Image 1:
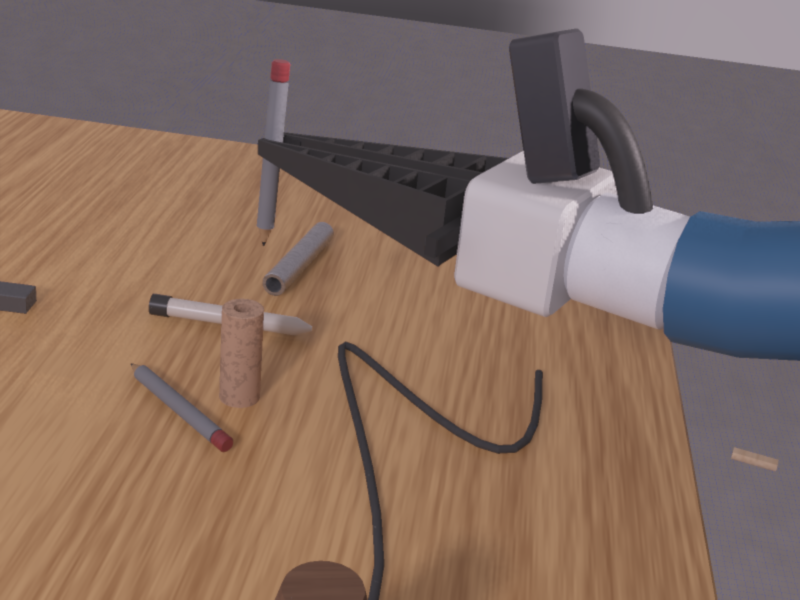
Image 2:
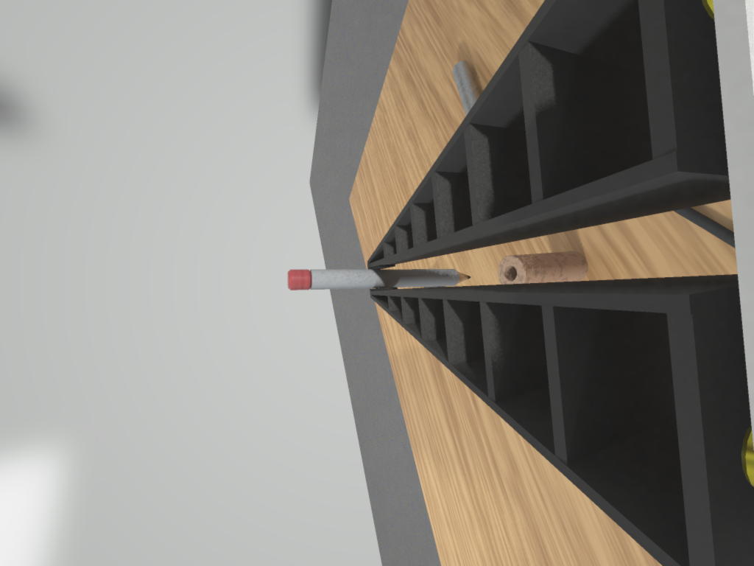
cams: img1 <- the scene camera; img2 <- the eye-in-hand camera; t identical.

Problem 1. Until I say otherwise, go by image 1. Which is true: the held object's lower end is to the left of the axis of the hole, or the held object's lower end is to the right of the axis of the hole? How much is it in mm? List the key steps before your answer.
Leading end at [263, 245], hole at [243, 308]
Gap along the axis ≈ 41.3 mm
Pushed straight in, it lands at [260, 315]
Its miss has a component of 17.4 px right
Scale that way ≈ 1.85 px/mm
Offset = 17.4 / 1.85 = 9.4 mm
So: Right, 9.4 mm
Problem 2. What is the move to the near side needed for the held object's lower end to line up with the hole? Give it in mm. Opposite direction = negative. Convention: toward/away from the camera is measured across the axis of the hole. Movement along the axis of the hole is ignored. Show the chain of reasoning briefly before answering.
Image 1: leading end at [263, 245], hole at [243, 308]
Image 2: leading end at [470, 277], hole at [510, 273]
Let g be the gap along the axis, d the offset away from image 1's camera, and s the offset to the right in image 1
s ≈ 9.4 mm
In image 1 it looks 33.0 mm out along the axis: 0.88 g + 0.47 d = 33.0
In image 2 it looks 0.1 mm across the axis (down is positive): -0.8 d - 0.6 s = 0.1
Solving: g = 41.3 mm, d = -7.2 mm
So: -7.2
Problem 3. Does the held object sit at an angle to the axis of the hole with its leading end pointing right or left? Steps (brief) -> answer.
Leading end at [263, 245]
50 mm back along its center line: [272, 155]
If it were straight, that would be at [267, 156]
The difference has a component of 4.4 px right
At about 1.99 px/mm, that's 4.4 / 1.99 = 2.2 mm
Its rear end leans asin(2.2 / 50) = 3° that way, so its leading end points left
So: Left
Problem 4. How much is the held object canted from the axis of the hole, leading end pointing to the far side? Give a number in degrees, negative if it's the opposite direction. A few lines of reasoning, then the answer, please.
If it were straight, the held object would be seen about 65° from end-on
It's seen about 68° from end-on
Its rear end leans 68 - 65 = 3° to the far side, so its leading end points to the near side
So: -3
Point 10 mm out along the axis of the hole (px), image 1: [243, 291]
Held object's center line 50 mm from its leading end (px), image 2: [388, 278]
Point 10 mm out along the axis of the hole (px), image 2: [498, 274]
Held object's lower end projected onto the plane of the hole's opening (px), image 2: [525, 271]
